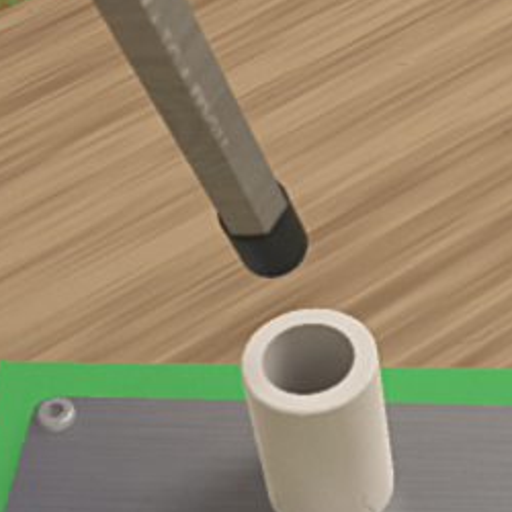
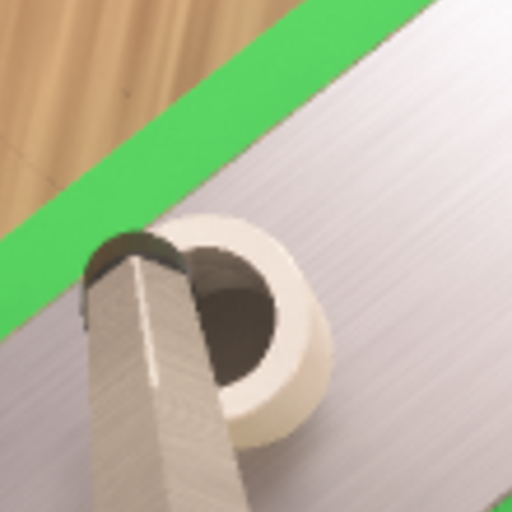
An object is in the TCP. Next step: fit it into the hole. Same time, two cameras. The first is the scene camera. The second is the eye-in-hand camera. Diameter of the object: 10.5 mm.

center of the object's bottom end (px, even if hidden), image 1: [275, 248]
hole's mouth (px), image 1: [308, 358]
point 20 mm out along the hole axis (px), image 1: [292, 271]
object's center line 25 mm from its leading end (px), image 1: [233, 171]
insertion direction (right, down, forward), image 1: [0.09, 0.66, 0.75]
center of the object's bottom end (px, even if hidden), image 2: [136, 284]
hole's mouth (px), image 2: [204, 318]
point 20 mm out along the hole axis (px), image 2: [180, 292]
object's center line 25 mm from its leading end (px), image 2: [143, 333]
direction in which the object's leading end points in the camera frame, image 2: [0.00, -0.09, 1.00]
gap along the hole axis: 21.9 mm
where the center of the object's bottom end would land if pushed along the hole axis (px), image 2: [167, 312]
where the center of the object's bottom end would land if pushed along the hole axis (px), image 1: [293, 344]

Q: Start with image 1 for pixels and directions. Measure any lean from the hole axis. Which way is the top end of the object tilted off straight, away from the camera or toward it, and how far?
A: Toward the camera, 18 degrees

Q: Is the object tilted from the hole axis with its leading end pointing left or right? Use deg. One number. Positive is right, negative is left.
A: 8

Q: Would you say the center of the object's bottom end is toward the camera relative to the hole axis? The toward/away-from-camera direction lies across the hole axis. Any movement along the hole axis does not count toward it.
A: no

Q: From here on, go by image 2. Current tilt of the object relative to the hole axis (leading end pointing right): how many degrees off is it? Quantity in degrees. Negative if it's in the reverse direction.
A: -9

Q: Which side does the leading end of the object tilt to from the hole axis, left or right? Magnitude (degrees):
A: 9 degrees left
